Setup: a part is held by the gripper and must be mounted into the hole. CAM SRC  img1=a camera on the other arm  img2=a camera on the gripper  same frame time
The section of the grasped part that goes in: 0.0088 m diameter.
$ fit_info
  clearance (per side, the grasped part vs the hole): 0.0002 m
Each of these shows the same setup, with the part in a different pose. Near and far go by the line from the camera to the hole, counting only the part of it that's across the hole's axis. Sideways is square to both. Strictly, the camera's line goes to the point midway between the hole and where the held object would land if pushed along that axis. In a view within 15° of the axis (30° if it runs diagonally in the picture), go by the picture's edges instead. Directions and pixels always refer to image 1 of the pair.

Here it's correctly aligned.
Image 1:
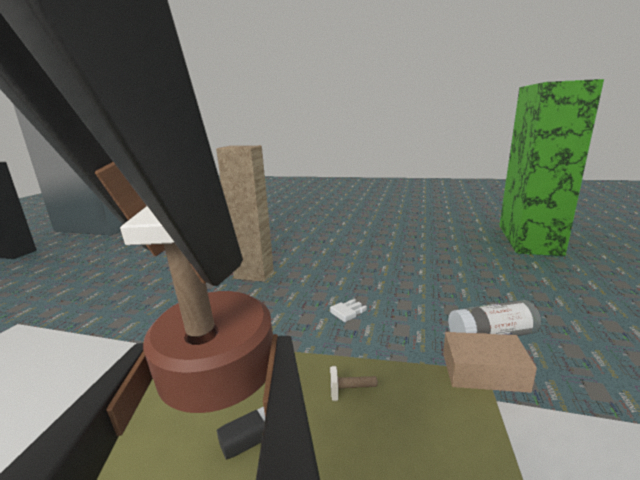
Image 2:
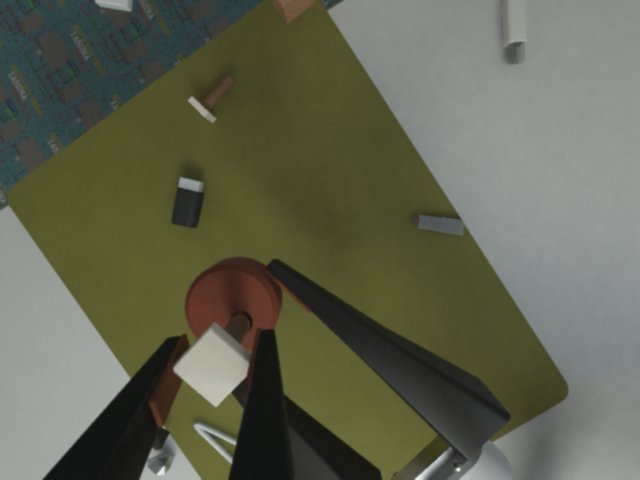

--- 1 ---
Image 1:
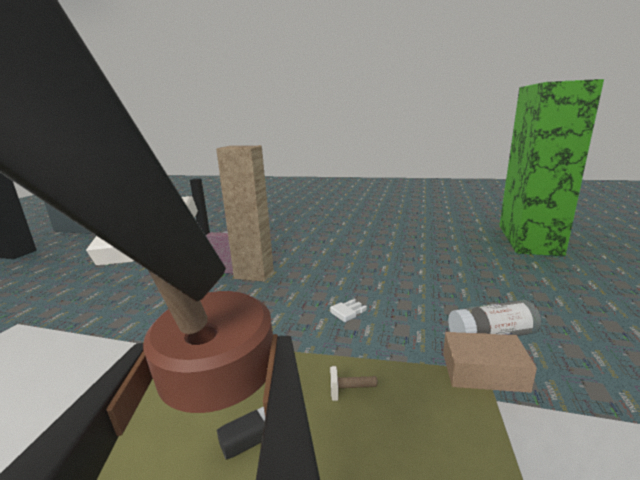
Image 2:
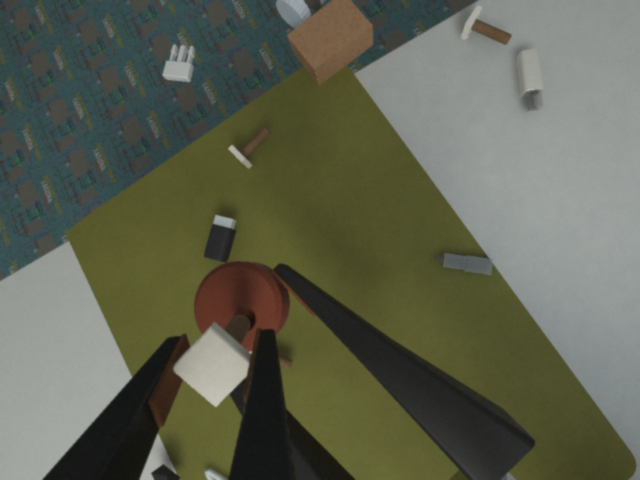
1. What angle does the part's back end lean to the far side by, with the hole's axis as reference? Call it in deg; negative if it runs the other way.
-10.6
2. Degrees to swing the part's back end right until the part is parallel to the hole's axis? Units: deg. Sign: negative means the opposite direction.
8.4
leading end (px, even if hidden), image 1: (194, 324)
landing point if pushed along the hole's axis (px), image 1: (197, 334)
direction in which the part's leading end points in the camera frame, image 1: [0.09, 0.78, 0.61]
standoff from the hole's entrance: 4 mm

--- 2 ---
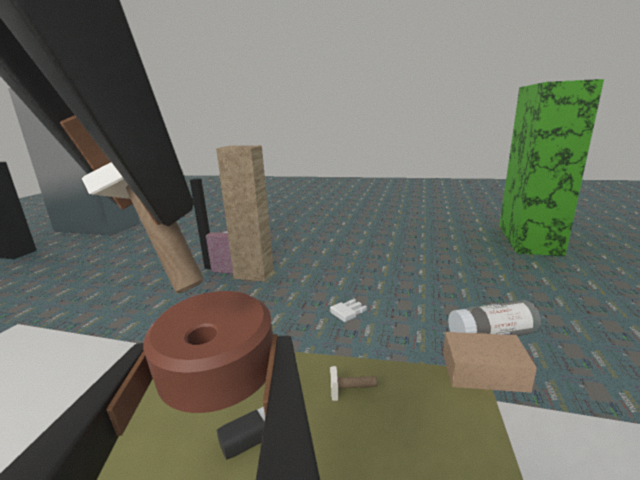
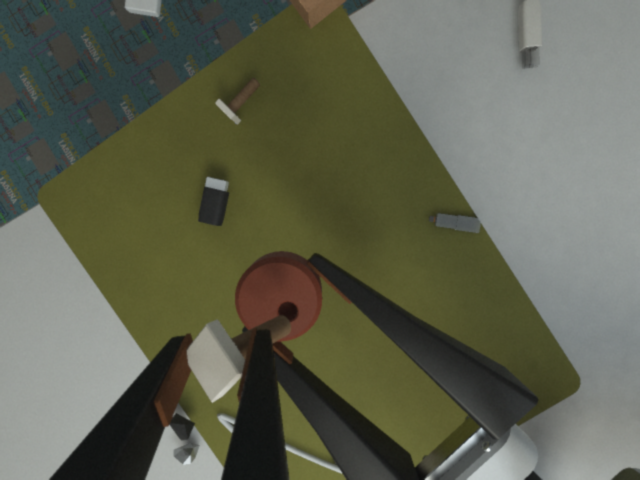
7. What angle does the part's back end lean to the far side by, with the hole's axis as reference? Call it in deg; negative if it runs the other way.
30.2
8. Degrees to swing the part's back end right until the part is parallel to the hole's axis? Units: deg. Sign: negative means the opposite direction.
11.8
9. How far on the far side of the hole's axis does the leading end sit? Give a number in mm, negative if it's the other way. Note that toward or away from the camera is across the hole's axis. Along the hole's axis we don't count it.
0
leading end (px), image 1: (191, 288)
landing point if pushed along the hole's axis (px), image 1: (201, 333)
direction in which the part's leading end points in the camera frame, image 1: [0.42, 0.91, 0.02]
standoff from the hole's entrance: 17 mm

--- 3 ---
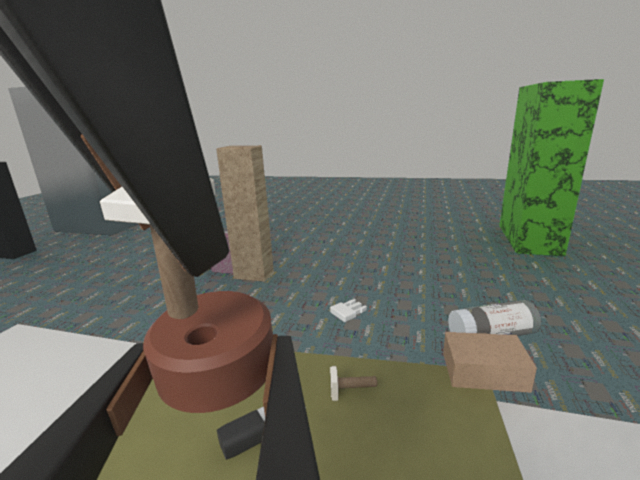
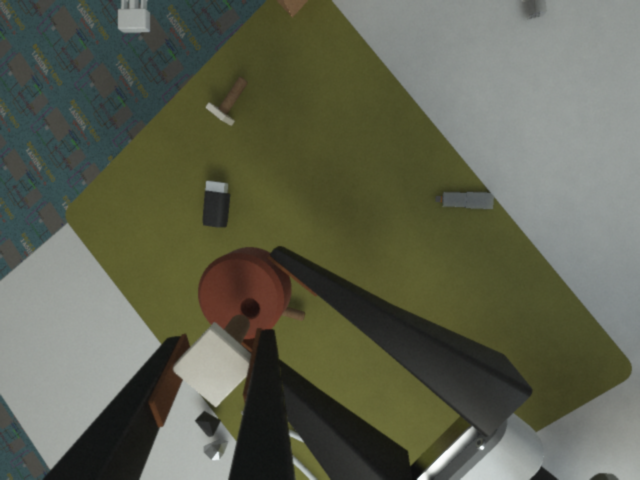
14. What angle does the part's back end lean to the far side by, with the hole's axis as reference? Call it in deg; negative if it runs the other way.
-7.0
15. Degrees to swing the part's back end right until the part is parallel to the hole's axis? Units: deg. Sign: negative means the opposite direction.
-2.9
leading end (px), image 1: (183, 311)
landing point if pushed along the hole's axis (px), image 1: (190, 337)
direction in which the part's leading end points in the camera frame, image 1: [-0.06, 0.87, 0.50]
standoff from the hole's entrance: 10 mm
